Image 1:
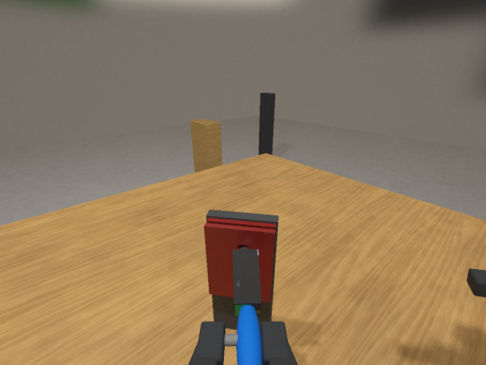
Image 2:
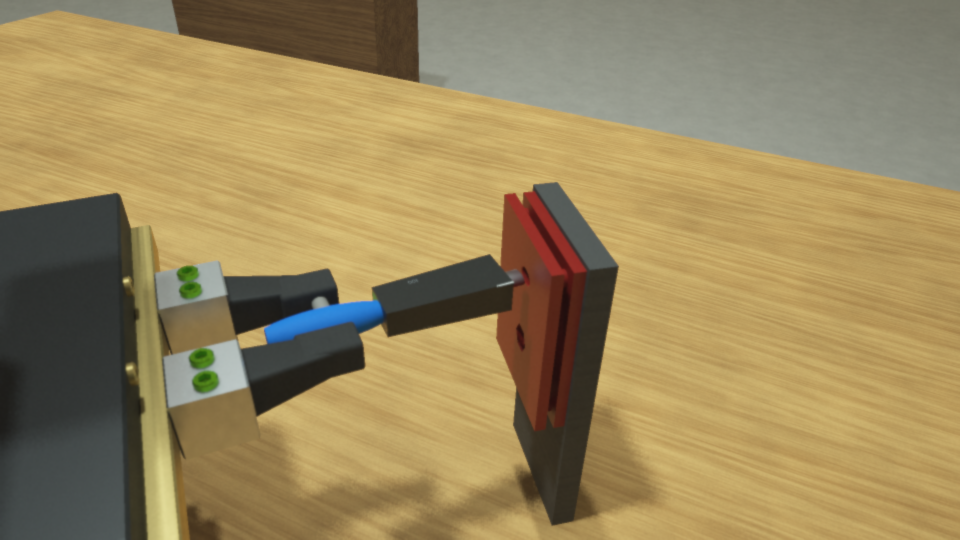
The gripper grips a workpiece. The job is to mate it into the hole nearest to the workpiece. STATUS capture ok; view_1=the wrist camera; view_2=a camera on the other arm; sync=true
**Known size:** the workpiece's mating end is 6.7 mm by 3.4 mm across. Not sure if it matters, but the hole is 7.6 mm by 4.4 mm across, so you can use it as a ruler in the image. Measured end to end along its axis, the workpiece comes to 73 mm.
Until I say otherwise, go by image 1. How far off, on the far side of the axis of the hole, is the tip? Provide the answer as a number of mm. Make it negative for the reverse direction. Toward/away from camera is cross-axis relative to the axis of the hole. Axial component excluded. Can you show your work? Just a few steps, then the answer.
Image 1: tip at [245, 249], hole at [243, 247]
Image 2: tip at [519, 276], hole at [525, 276]
Let g be the gap along the axis, d the offset away from image 1's camera, and s the offset to the right in image 1
s ≈ 1.4 mm
In image 1 it looks 0.4 mm out along the axis: 0.65 g + 0.76 d - 0.01 s = 0.4
In image 2 it looks 1.7 mm out along the axis: 0.96 g + 0.21 d - 0.19 s = 1.7
Solving: g = 2.4 mm, d = -1.5 mm
So: -1.5

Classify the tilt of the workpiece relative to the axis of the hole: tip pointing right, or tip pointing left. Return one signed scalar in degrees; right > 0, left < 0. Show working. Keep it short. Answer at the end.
Tip at [245, 249]
50 mm back along its center line: [248, 324]
If it were straight, that would be at [227, 323]
The difference has a component of 20.7 px right
At about 2.29 px/mm, that's 20.7 / 2.29 = 9.0 mm
Its back end leans asin(9.0 / 50) = 10° that way, so its tip points left
So: -10
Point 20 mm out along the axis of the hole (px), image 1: [237, 270]
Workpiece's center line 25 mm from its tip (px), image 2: [440, 296]
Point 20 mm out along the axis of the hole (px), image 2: [460, 284]
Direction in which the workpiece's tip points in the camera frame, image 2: [0.91, -0.22, 0.36]
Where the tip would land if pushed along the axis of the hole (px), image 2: [527, 275]
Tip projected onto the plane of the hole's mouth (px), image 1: [245, 246]

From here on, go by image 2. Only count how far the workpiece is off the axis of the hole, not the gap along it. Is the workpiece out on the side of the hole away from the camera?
No

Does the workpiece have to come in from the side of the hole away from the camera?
No
